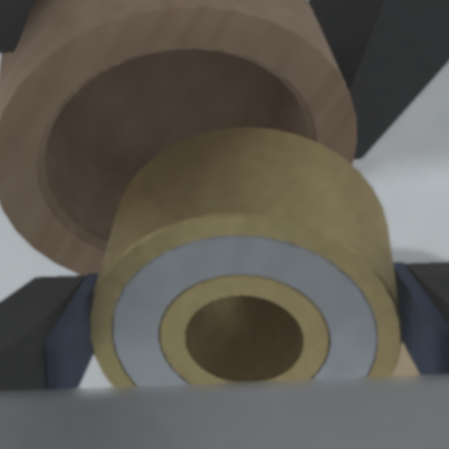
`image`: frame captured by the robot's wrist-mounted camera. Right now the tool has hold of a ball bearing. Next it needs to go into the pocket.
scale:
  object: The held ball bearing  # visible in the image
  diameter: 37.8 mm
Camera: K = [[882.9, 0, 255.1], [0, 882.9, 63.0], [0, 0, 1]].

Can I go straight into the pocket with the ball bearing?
No. Tilt the ball bearing's rear end 12° right and 9° to the far side, pivoting on its leading end. Shift the ball bearing 0.74 cm left and 0.68 cm to the near side. Then slide it straight in.
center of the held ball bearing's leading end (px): (251, 243)
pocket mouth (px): (180, 163)
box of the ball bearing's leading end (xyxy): [115, 128, 388, 342]
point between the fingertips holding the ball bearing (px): (247, 297)
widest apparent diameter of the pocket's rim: 267 px
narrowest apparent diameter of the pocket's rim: 199 px
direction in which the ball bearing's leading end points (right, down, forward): [0.04, -0.47, 0.88]
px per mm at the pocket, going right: 7.0
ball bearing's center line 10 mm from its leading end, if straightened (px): (264, 300)
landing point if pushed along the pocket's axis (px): (237, 186)
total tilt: 15°
